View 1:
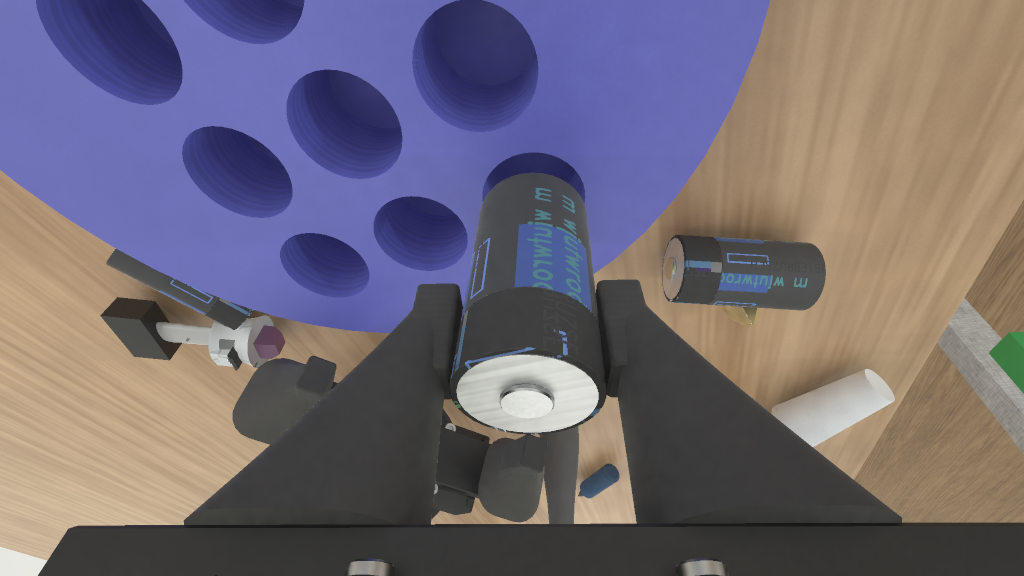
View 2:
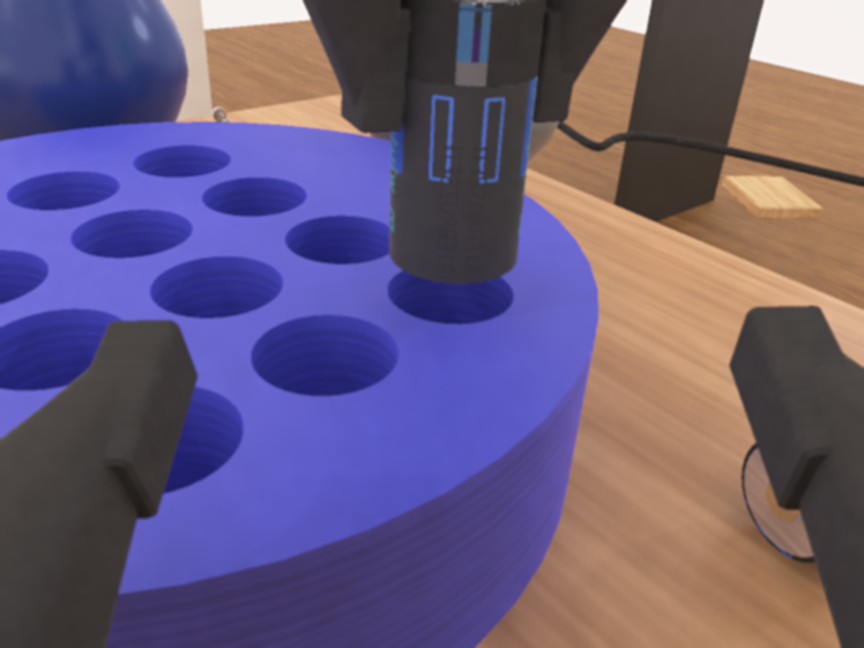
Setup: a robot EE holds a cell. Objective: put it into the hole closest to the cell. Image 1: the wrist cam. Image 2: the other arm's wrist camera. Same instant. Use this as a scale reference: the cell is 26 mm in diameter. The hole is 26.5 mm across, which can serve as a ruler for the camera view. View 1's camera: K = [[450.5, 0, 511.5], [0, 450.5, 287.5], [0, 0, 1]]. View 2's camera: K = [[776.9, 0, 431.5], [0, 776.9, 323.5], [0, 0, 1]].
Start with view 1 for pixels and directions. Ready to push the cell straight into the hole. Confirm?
Yes. It's lined up and straight, so guide it straight in.
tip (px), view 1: x=532, y=219
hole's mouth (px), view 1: x=533, y=199
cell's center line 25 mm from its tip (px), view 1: x=530, y=291
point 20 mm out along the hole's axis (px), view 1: x=532, y=249
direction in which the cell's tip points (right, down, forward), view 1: [0.05, -0.70, 0.71]
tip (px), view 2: x=453, y=254
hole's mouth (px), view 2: x=450, y=291
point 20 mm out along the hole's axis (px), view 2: x=456, y=201
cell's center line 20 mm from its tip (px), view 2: x=459, y=159
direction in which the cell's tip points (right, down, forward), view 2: [-0.04, 0.86, 0.52]
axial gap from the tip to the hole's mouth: 8.4 mm
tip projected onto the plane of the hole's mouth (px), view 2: x=450, y=291
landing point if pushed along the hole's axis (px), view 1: x=533, y=199
